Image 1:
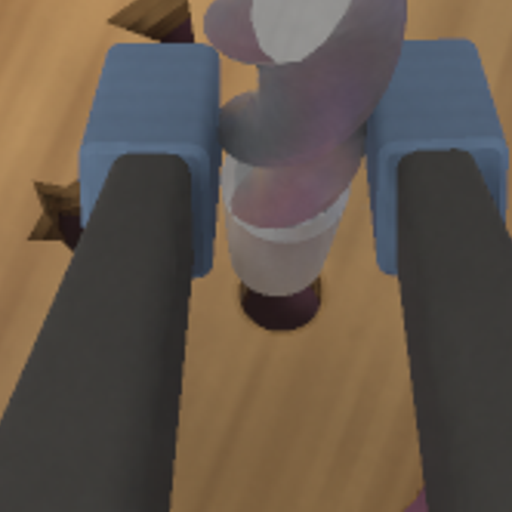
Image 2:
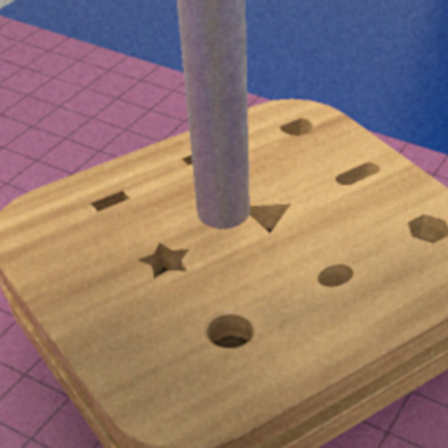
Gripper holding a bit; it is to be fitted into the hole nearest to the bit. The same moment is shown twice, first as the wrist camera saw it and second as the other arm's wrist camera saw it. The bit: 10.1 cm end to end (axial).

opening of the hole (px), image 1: (280, 291)
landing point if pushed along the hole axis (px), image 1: (280, 291)
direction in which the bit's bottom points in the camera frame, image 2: [-0.01, 0.60, 0.80]
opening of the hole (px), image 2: (230, 328)
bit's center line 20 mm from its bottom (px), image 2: (218, 124)
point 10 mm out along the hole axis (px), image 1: (279, 280)
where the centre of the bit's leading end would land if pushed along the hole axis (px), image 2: (229, 328)
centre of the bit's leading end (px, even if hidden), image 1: (277, 251)
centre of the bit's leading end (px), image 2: (223, 215)
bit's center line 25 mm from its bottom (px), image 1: (281, 217)
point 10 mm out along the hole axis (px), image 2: (228, 296)
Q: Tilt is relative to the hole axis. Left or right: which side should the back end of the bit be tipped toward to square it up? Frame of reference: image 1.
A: Left
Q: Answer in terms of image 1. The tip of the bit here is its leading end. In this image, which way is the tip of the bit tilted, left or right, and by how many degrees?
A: Left, 2 degrees
